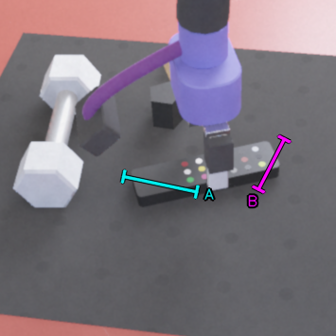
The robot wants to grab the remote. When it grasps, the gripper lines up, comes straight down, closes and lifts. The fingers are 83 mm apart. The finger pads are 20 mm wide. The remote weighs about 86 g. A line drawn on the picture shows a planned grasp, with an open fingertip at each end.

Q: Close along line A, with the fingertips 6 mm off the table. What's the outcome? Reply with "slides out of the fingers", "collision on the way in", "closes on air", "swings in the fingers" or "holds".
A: collision on the way in
